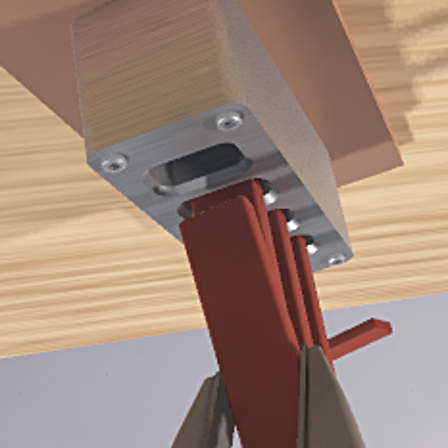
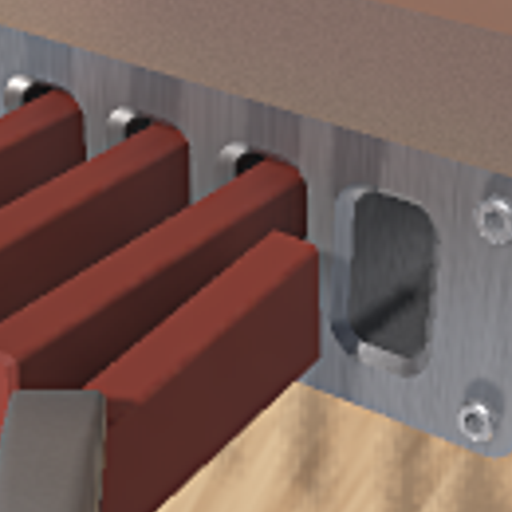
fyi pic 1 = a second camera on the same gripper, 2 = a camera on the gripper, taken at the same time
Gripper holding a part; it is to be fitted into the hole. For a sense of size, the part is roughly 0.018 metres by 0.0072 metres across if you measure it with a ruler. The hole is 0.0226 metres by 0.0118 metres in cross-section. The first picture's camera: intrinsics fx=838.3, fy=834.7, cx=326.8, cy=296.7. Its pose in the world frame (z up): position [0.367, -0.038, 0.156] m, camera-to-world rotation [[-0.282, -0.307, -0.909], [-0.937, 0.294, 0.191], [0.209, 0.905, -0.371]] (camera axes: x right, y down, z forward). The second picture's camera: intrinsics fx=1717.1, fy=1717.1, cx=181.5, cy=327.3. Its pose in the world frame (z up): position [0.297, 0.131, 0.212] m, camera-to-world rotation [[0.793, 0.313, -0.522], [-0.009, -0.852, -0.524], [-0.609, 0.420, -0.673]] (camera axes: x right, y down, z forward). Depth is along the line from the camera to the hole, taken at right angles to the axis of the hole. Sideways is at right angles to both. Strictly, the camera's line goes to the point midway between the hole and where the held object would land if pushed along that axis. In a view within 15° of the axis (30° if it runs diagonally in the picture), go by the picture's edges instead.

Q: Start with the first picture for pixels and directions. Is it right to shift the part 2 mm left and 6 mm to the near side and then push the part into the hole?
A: No. Tilt the part's back end 6 deg left and 2 deg to the far side, pivoting on its tip. Then make that move, and guide it straight in.

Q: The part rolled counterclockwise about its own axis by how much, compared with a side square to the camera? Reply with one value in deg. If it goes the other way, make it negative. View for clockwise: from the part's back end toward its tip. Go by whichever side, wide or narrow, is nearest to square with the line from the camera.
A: 15
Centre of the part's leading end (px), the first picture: (215, 212)
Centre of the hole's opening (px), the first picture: (197, 170)
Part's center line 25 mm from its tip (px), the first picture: (242, 301)
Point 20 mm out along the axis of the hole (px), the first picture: (210, 243)
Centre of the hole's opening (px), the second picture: (382, 281)
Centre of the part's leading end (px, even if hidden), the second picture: (299, 293)
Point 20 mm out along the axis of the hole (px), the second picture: (293, 349)
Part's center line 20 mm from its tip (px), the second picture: (204, 377)
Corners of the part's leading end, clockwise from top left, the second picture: (279, 232), (316, 246), (319, 351), (283, 337)
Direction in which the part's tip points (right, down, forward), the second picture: [0.60, -0.51, 0.61]
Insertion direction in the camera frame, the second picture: [0.61, -0.42, 0.67]
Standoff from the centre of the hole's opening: 9 mm
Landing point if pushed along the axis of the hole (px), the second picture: (337, 266)
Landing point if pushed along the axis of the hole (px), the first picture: (209, 183)
